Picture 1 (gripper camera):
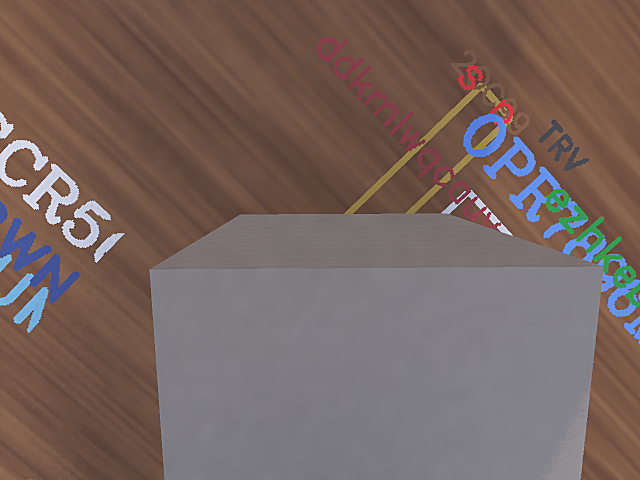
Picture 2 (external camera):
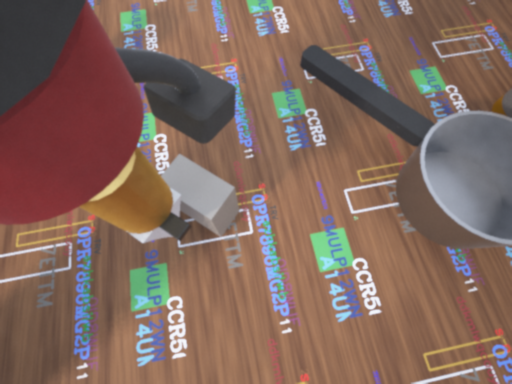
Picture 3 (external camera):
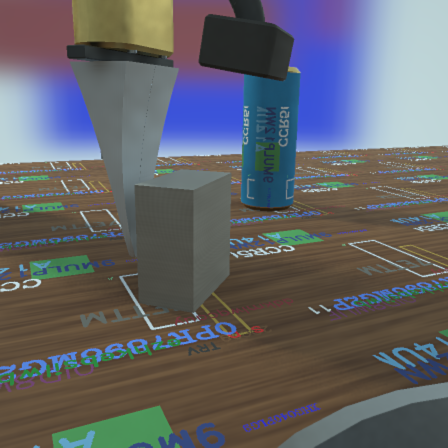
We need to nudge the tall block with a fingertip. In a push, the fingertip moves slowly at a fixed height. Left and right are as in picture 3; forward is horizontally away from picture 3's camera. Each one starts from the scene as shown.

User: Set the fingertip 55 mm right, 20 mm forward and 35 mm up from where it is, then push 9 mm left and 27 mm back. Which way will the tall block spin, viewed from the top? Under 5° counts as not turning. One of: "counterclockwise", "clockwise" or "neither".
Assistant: clockwise

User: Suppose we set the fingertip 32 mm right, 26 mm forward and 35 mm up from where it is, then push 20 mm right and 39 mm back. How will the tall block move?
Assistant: It slides, and turns clockwise by about 25° (seen from above).

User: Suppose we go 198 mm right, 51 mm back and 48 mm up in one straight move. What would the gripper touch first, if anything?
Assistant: The tall block

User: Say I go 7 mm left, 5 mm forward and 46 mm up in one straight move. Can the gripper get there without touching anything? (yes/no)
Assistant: yes

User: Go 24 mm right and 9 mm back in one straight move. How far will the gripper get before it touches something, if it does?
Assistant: About 18 mm

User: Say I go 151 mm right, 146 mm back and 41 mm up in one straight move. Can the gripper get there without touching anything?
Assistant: No.
